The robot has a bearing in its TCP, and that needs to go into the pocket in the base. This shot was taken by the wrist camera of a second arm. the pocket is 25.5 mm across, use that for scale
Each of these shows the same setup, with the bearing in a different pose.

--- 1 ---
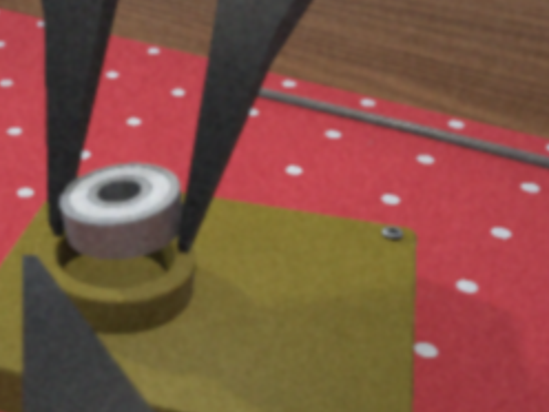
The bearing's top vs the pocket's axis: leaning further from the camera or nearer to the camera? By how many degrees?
2° further

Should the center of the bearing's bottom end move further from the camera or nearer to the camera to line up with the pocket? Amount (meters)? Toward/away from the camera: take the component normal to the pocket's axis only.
0.0004 m nearer

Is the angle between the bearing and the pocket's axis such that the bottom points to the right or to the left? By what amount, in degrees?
9° right
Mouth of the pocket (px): [114, 251]

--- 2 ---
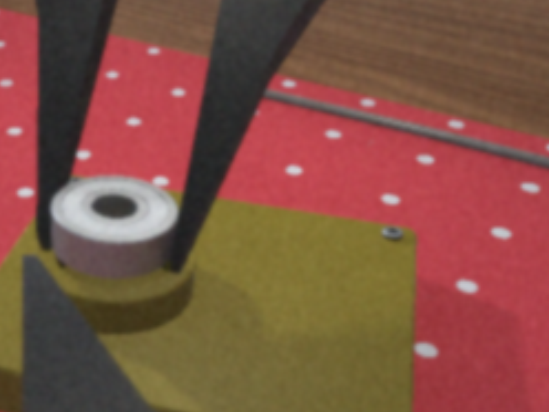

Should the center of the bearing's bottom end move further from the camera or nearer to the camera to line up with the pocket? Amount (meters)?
0.0078 m further

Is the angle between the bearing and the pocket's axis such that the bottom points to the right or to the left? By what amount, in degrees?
2° left
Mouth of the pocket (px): [114, 251]

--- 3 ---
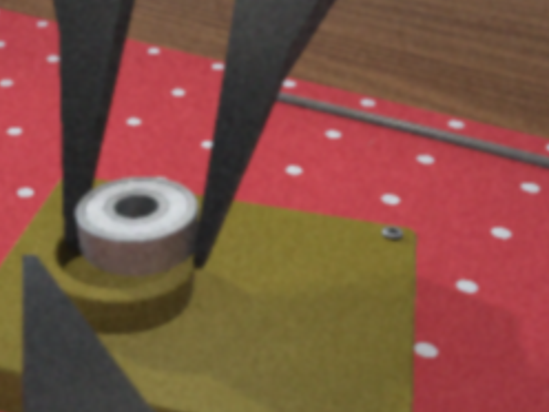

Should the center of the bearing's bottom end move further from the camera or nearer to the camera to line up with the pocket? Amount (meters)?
0.0008 m further

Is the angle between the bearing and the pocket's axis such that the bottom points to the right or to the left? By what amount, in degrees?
5° right
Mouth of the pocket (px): [114, 251]

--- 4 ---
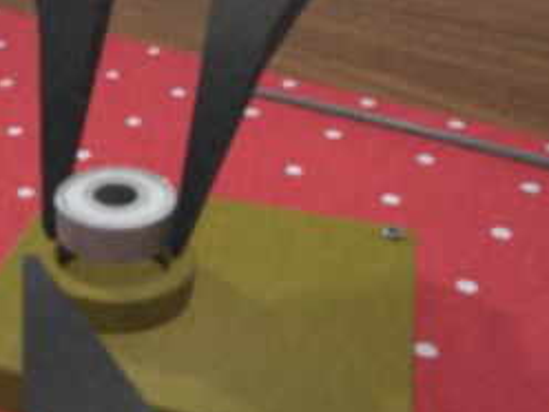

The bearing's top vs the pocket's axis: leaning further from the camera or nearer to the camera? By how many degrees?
0°

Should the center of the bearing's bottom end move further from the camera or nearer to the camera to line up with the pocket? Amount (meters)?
0.0000 m

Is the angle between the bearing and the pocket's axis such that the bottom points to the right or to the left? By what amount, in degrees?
0°
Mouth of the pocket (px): [114, 251]

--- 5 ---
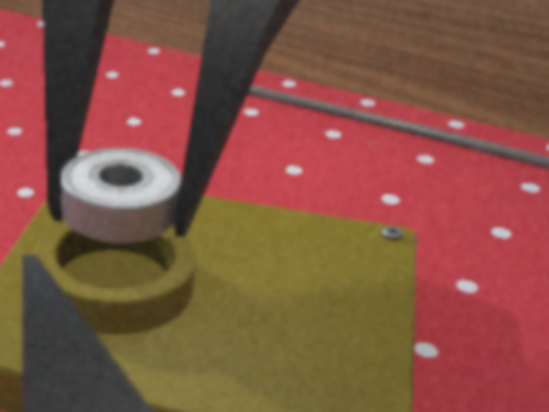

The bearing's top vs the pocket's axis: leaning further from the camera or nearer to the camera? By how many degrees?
0°

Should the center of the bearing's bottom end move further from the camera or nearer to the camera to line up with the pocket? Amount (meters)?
0.0045 m nearer

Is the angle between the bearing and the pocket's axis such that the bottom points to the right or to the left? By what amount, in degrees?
1° left
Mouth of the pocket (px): [114, 251]

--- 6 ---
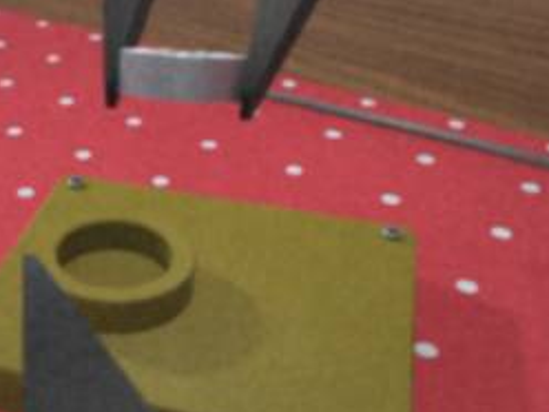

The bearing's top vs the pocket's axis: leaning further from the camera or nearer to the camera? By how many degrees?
20° further

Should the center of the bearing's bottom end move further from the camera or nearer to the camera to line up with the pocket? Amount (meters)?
0.0109 m nearer

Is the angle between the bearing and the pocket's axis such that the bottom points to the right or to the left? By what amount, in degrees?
3° left
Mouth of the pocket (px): [114, 251]

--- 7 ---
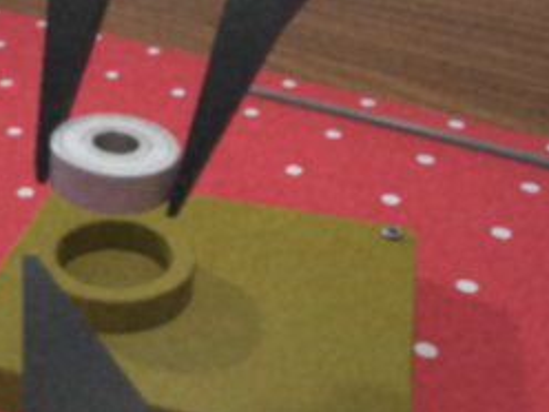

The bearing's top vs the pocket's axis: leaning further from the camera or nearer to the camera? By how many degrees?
1° nearer

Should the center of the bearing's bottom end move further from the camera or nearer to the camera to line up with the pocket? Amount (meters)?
0.0034 m further

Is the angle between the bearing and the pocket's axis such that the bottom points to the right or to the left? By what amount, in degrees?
5° left
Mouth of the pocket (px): [114, 251]

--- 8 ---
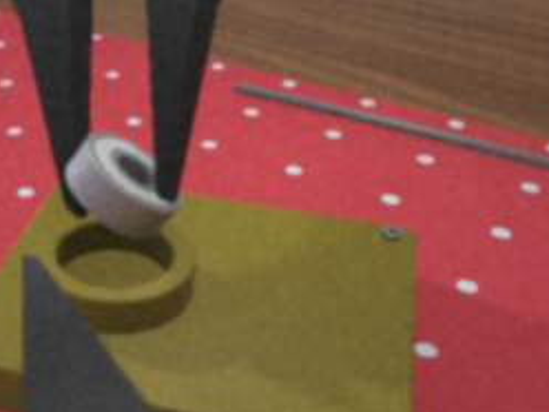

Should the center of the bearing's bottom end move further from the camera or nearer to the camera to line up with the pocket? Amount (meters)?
0.0099 m nearer

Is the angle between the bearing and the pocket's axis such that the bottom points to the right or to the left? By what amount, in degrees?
33° left
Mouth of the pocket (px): [114, 251]
